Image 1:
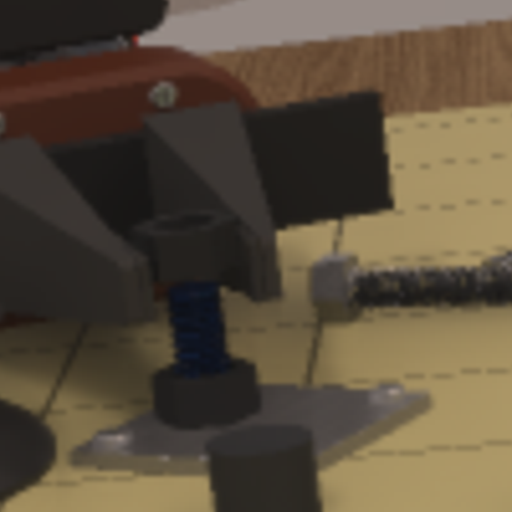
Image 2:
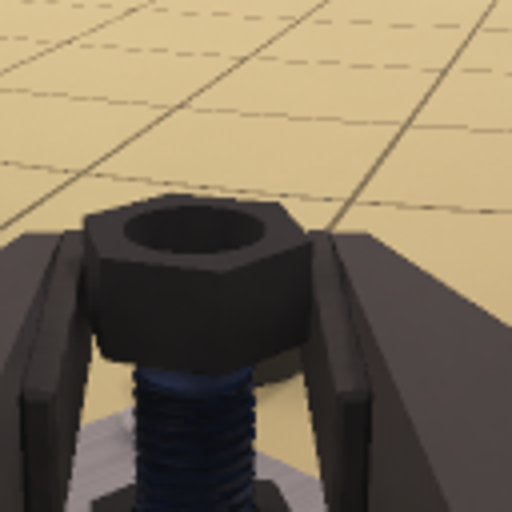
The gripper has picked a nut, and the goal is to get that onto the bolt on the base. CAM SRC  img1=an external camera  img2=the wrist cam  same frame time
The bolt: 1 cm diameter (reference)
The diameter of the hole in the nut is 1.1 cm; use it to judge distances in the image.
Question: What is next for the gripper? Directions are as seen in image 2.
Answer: It's lined up and straight, so slide it straight on.
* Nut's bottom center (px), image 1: [190, 270]
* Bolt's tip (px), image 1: [192, 287]
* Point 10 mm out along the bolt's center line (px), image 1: [185, 231]
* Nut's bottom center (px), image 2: [194, 329]
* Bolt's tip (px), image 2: [194, 364]
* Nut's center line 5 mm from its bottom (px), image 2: [194, 271]
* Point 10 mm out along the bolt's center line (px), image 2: [194, 247]
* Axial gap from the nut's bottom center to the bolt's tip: 0.30 cm
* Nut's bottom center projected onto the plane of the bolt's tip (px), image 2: [195, 364]
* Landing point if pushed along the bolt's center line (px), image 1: [192, 287]
